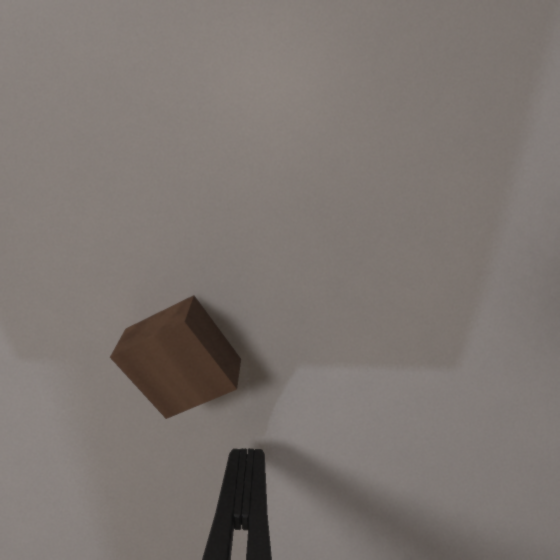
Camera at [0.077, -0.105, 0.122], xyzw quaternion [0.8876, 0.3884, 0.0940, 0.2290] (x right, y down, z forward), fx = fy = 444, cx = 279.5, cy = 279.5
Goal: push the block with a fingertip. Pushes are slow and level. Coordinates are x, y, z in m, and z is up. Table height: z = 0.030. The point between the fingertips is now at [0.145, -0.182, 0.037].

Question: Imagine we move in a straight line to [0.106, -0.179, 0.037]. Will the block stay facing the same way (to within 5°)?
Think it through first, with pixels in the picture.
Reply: The push goes from [247, 454] to [143, 368].
In the picture, it goes mostly left.
The center of mass is at [179, 358].
The push's line passes below the center of mass.
Pushing left, below the center of mass, turns it clockwise.
Answer: No.
